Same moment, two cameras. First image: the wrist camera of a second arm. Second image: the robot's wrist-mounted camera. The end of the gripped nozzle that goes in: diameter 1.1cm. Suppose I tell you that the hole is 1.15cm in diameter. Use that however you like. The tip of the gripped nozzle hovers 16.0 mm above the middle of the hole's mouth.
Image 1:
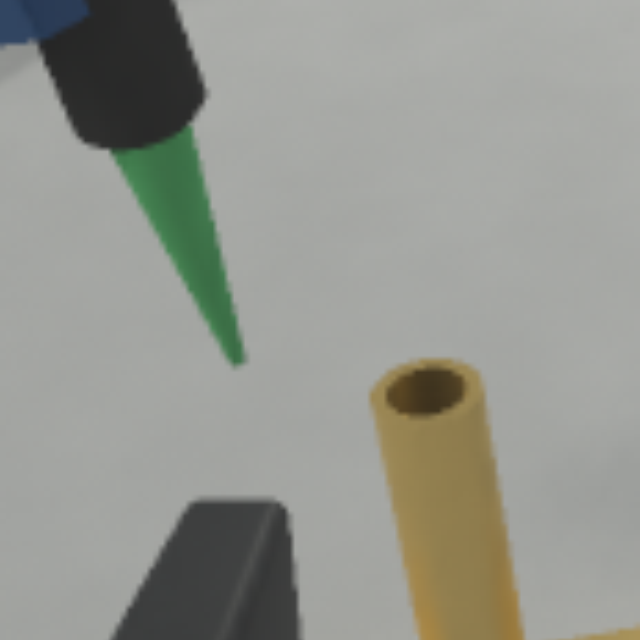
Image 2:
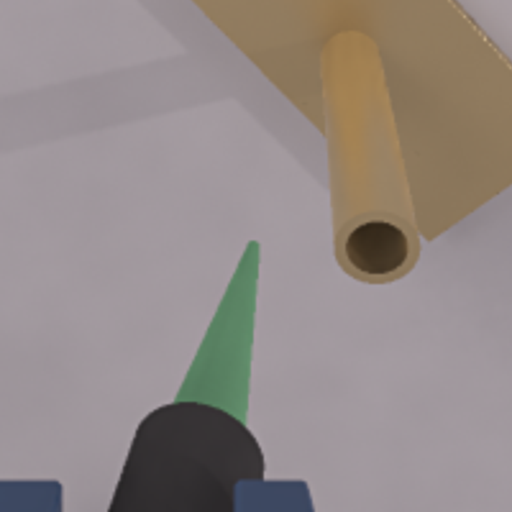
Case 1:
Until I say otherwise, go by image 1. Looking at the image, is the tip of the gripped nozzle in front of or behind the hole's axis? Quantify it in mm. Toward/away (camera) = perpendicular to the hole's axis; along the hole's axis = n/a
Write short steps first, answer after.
Image 1: tip at (237, 361), hole at (426, 391)
Image 2: tip at (253, 246), hole at (377, 248)
Let g be the gap along the axis, d the offset away from image 1's camera, and s the offset to the right in image 1
s ≈ -24.0 mm
In image 1 it looks 8.2 mm out along the axis: 0.81 g + 0.58 d + 0.03 s = 8.2
In image 2 it looks -2.2 mm out along the axis: 0.61 g - 0.47 d + 0.64 s = -2.2
Solving: g = 16.1 mm, d = -7.1 mm
=> In front, 7.1 mm
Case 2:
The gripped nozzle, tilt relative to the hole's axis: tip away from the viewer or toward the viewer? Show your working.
If it were straight, the gripped nozzle would be seen about 56° from end-on
It's seen about 52° from end-on
Its tail end leans 56 - 52 = 4° toward the viewer, so its tip points away from the viewer
=> Away
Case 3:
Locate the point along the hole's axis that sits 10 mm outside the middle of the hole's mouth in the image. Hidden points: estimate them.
(415, 333)
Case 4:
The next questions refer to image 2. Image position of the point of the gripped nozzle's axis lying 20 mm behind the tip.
(230, 333)
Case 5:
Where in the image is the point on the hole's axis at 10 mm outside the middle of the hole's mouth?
(382, 285)
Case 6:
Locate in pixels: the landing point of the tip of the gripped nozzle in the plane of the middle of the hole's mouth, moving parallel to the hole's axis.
(257, 189)
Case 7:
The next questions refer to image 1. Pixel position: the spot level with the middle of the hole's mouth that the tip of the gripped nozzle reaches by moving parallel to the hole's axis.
(261, 456)
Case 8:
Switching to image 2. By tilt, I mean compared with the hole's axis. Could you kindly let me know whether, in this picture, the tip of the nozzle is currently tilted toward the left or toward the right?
The tip is tilted toward the right.
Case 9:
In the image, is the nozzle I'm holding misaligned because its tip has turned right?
Yes
